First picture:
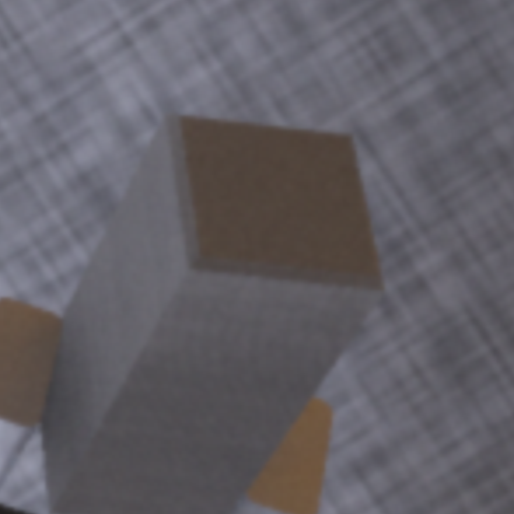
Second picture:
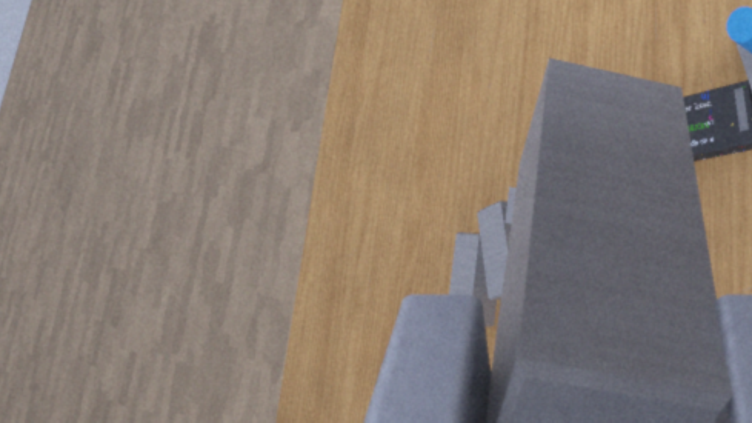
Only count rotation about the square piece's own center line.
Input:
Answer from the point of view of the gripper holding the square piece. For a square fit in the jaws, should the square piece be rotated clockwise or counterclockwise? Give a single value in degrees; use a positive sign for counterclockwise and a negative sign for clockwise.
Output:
15

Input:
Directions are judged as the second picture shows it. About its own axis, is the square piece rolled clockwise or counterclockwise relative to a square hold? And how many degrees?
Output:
clockwise, 15°

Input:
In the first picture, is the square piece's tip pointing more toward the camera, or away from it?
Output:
toward

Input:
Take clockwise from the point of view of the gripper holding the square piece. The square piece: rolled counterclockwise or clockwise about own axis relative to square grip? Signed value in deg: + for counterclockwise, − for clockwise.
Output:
-15

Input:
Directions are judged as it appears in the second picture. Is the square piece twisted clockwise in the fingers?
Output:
yes
